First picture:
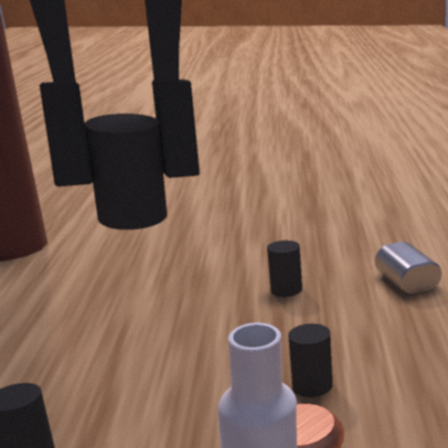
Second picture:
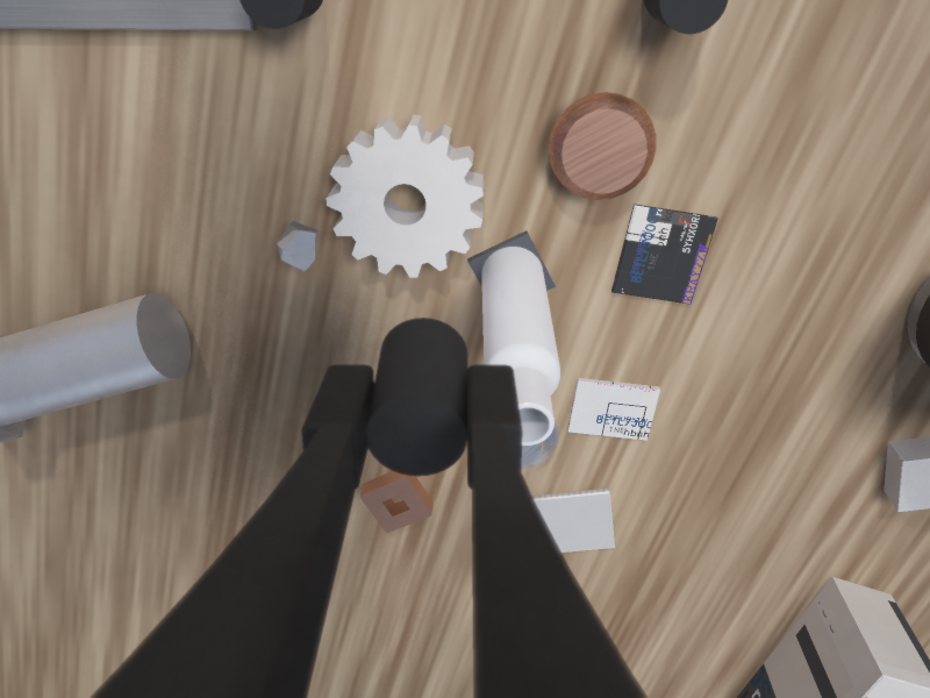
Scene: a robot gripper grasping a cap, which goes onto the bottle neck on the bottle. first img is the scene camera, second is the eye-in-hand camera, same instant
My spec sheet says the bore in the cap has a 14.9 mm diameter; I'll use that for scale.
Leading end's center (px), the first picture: (133, 217)
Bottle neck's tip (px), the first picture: (254, 335)
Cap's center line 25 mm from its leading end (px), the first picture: (123, 132)
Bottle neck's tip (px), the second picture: (527, 425)
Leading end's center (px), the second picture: (424, 354)
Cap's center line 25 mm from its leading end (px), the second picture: (417, 428)
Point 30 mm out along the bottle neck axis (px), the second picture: (535, 506)
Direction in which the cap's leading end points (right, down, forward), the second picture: [0.01, -0.52, 0.85]
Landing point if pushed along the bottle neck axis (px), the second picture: (429, 301)
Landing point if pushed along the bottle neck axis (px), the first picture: (141, 288)

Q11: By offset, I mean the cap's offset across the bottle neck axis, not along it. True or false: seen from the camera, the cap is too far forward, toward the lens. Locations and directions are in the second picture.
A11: True

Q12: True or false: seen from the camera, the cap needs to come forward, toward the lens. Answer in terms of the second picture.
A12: False

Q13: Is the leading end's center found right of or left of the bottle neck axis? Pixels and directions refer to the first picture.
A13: Left

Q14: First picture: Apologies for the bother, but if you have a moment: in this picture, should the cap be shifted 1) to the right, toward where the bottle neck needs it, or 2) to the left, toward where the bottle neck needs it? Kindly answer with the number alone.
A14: 1
